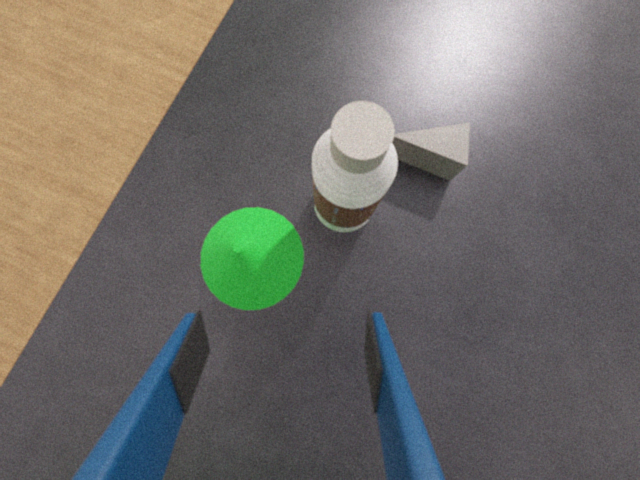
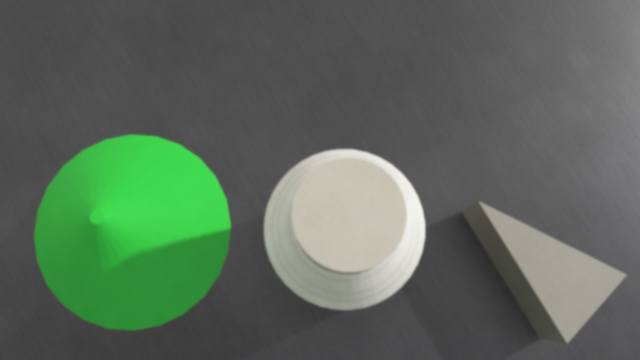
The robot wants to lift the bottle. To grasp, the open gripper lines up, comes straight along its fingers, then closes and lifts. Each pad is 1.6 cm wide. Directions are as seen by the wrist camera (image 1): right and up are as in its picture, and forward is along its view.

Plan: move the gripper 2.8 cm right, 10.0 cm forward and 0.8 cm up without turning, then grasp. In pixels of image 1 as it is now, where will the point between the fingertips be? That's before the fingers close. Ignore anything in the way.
(349, 270)

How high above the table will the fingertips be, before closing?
4.9 cm

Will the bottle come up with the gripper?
No.
